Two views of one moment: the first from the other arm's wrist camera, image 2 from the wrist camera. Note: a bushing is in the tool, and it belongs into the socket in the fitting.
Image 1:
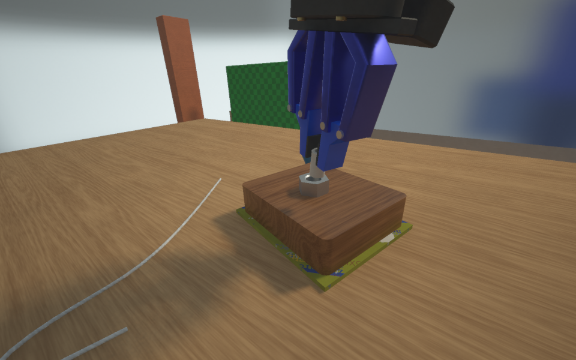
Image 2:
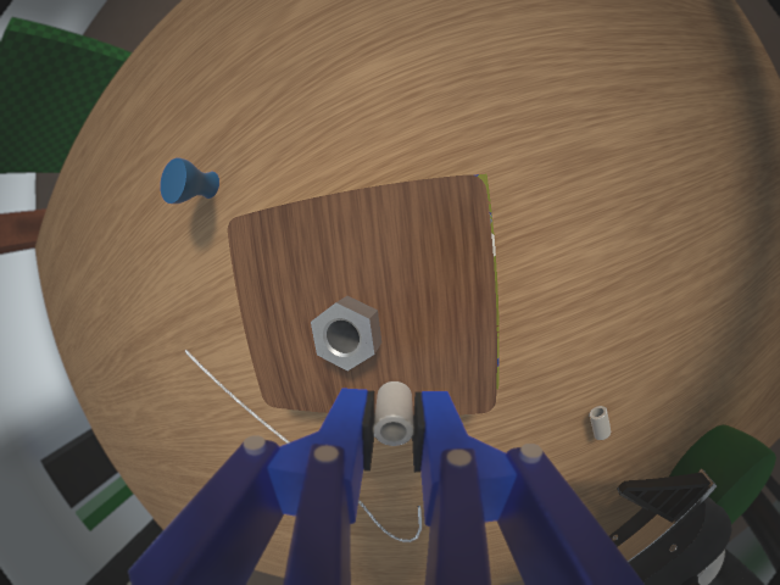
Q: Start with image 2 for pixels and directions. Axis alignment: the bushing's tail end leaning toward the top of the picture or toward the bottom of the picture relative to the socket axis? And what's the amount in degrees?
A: Down, 1°
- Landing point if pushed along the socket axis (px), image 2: (401, 376)
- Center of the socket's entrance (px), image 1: (313, 177)

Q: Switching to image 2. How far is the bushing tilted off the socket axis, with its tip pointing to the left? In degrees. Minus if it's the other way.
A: 10
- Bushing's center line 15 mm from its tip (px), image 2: (393, 423)
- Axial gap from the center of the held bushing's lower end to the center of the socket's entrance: 14.0 mm
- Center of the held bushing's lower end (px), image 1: (317, 174)
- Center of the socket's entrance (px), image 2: (341, 338)
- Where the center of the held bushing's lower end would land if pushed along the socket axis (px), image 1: (316, 191)
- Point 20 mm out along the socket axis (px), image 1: (313, 155)
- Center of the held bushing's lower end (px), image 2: (394, 396)

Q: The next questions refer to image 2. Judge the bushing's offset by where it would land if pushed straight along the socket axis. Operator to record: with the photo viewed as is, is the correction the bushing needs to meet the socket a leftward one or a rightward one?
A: Leftward

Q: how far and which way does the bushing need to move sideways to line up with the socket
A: 22.6 mm left
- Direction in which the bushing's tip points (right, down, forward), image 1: [-0.04, 0.85, 0.53]

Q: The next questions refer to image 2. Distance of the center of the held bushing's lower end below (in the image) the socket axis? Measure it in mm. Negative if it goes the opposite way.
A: 13.5

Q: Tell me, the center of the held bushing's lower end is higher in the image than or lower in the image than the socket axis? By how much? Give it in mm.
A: Lower, 13.5 mm

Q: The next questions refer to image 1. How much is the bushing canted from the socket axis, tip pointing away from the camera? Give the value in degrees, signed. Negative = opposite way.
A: 8

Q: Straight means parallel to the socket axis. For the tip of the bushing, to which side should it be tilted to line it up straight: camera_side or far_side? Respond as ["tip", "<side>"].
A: ["tip", "camera_side"]

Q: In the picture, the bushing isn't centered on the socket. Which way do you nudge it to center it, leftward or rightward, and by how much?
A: Leftward, 2.7 mm

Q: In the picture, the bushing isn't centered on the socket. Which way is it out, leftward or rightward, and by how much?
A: Rightward, 2.7 mm
